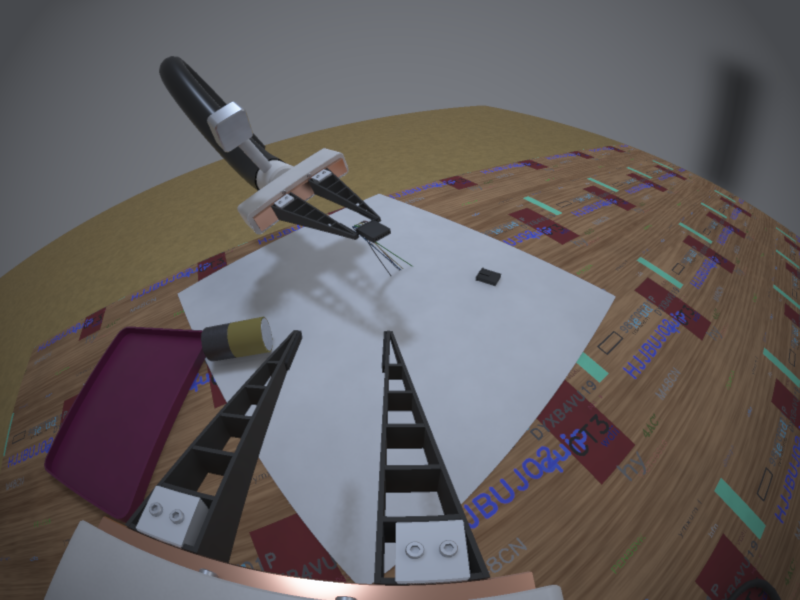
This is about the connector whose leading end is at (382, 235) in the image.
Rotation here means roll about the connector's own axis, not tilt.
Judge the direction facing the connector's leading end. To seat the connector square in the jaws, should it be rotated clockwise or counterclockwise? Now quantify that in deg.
11° counterclockwise

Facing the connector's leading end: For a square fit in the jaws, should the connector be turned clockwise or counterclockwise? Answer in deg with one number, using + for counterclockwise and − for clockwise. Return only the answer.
11
